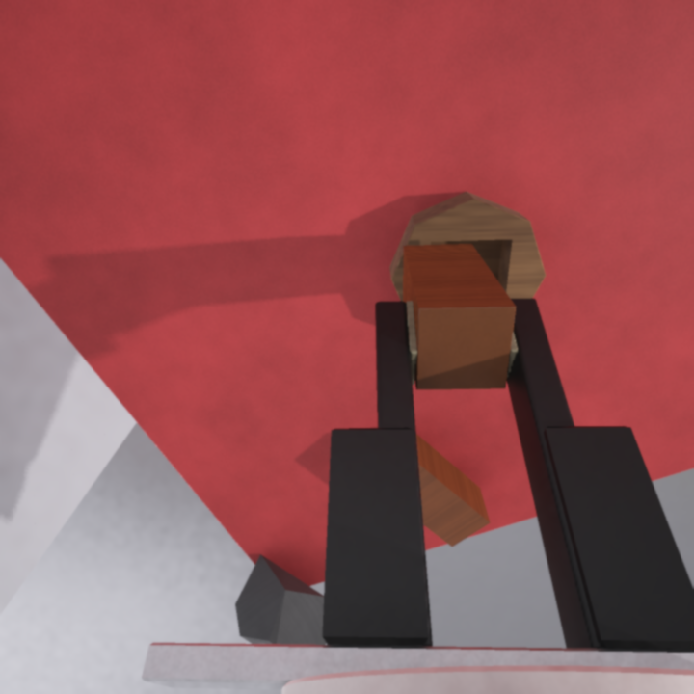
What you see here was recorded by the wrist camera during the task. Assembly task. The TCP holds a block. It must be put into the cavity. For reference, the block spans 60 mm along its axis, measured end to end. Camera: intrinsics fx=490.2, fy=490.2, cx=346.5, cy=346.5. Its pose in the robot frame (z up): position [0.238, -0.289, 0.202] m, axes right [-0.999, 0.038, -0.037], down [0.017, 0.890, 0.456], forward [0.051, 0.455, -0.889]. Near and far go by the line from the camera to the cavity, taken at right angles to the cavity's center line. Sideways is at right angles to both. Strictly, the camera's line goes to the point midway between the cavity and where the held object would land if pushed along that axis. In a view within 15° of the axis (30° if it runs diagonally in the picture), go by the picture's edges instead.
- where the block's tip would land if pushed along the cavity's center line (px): [432, 267]
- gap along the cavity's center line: 10.8 mm
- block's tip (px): [435, 276]

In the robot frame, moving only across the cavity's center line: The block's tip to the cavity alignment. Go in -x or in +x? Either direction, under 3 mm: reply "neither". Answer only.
-x

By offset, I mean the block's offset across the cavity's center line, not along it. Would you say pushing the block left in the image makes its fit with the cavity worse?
Yes
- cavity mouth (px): [468, 278]
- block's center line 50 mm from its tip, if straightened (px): [457, 335]
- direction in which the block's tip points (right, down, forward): [0.04, -0.46, 0.89]

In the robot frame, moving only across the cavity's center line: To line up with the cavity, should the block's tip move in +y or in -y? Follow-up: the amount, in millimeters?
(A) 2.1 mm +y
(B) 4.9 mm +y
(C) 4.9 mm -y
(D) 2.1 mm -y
B

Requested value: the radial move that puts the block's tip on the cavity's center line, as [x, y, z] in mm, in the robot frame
[-14.3, 4.9, 0.0]

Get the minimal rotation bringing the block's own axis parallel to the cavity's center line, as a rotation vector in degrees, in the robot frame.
[0, 0, 0]
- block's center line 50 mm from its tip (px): [458, 335]
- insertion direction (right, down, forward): [0.04, -0.46, 0.89]

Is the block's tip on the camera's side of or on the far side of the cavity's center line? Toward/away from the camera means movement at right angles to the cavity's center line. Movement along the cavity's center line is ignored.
camera's side

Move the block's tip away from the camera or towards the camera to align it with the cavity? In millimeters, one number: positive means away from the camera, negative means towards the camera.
10.7
